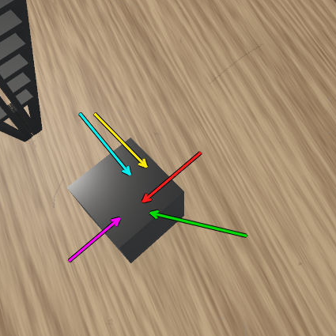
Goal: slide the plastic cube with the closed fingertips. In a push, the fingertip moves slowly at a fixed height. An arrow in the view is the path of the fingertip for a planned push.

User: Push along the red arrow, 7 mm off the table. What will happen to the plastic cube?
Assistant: It slides along with almost no turn.
